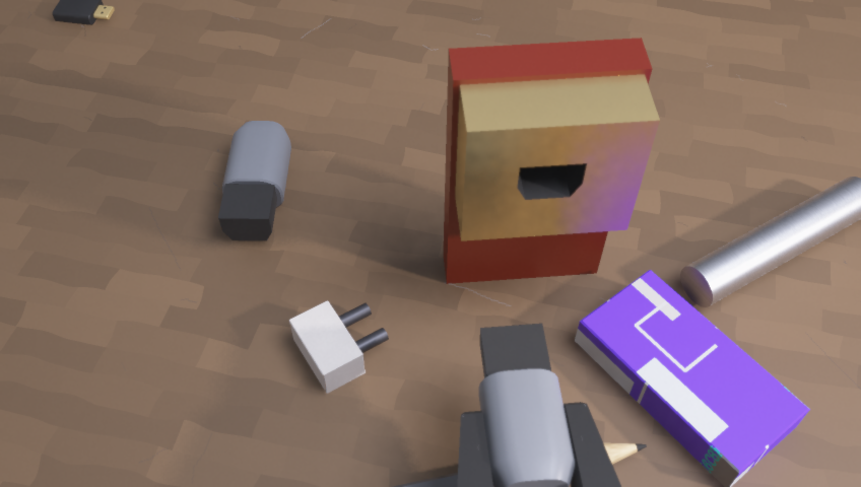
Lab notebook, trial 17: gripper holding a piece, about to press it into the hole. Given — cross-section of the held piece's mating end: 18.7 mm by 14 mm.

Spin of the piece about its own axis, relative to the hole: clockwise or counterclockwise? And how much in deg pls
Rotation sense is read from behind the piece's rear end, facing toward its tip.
counterclockwise, 1°

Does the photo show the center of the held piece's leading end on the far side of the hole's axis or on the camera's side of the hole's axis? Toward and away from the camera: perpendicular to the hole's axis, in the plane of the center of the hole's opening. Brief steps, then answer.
Tip at (510, 338), hole at (550, 182)
Gap along the axis ≈ 28.9 mm
Pushed straight in, it lands at (497, 261)
Its miss has a component of 67.7 px away from the camera
Scale that way ≈ 1.96 px/mm
Offset = 67.7 / 1.96 = 34.5 mm
So: far side

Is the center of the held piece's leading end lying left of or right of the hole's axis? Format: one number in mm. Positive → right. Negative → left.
-20.3

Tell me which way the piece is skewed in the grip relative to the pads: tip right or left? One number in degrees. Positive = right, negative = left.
1

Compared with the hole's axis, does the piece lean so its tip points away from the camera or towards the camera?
away
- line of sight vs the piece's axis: 56°
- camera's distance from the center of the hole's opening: 25.9 cm
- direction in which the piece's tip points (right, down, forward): [-0.07, -0.75, 0.66]
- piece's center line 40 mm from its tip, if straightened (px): (530, 463)
